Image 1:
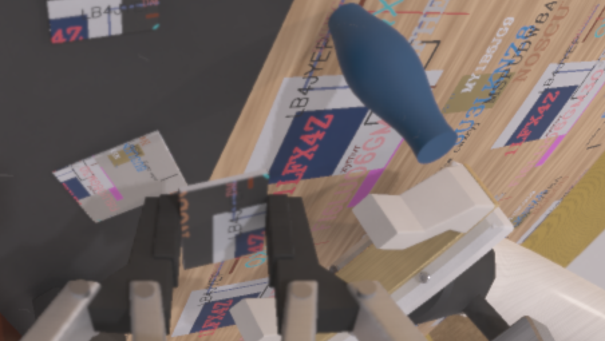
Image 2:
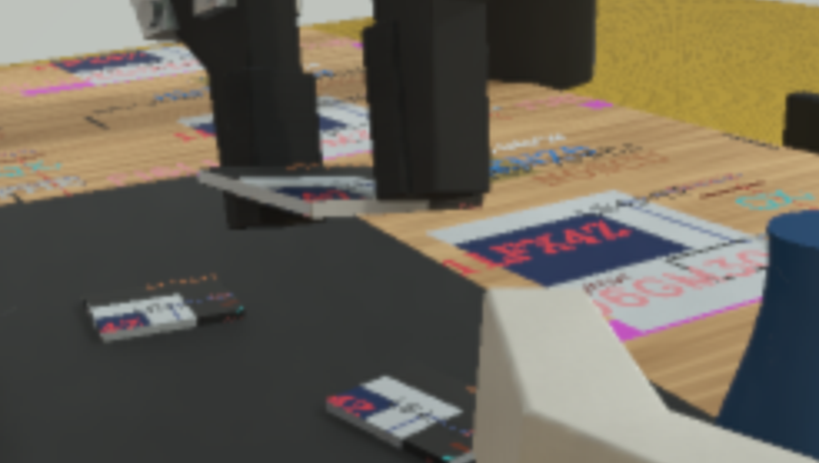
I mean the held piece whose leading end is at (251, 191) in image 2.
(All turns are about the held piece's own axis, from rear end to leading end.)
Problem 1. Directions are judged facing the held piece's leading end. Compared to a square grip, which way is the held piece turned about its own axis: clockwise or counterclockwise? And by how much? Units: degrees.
18 degrees clockwise
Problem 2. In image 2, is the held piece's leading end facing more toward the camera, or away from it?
Toward
